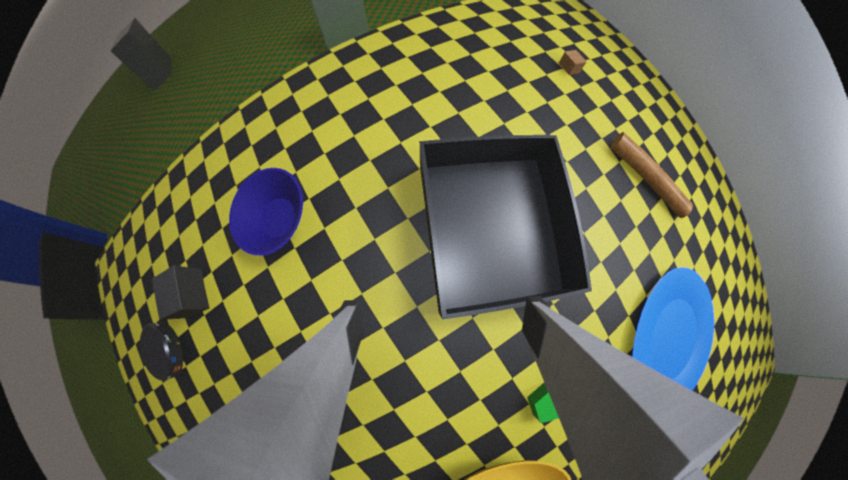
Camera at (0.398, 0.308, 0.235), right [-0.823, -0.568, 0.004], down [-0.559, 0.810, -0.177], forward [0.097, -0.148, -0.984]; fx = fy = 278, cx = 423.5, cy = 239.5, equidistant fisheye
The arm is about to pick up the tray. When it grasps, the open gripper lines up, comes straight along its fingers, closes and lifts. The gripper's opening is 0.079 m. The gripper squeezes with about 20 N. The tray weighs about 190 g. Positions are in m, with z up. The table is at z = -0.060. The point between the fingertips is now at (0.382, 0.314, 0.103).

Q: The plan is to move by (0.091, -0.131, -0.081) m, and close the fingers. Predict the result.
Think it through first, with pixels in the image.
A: Open fingertips: (389, 123) and (476, 123)
Their height above the table: 0.082 m
Way in: clear.
Between the pads: nothing. They close 0.046 m to the side of it.
Answer: The fingers miss it, and close on air.
